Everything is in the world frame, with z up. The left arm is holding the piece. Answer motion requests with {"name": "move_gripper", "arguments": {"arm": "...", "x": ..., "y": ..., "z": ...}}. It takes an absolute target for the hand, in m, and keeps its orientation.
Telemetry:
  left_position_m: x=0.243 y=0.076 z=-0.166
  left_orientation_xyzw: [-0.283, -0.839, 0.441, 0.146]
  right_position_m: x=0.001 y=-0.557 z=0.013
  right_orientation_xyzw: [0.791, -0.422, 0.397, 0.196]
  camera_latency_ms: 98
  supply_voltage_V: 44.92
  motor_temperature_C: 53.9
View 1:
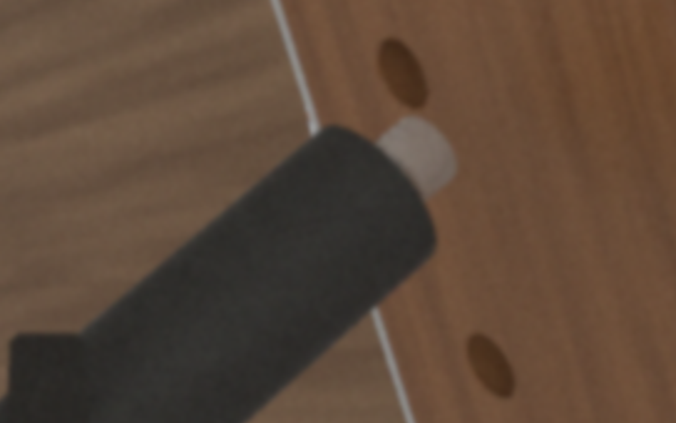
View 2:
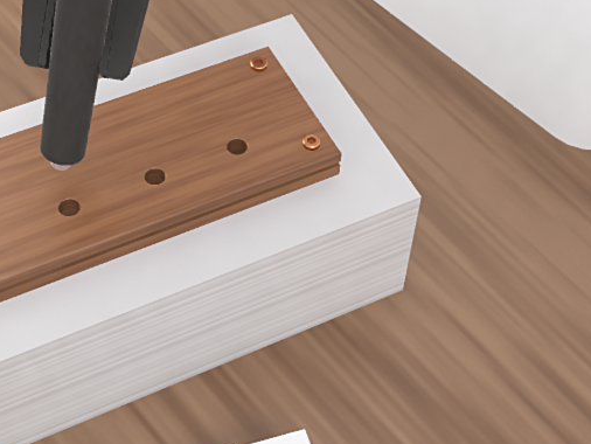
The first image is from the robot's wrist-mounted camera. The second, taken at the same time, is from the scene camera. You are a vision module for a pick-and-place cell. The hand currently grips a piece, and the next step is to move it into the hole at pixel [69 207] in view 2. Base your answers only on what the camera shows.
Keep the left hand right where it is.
{"name": "move_gripper", "arguments": {"arm": "left", "x": 0.243, "y": 0.076, "z": -0.166}}
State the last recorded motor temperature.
53.9 C
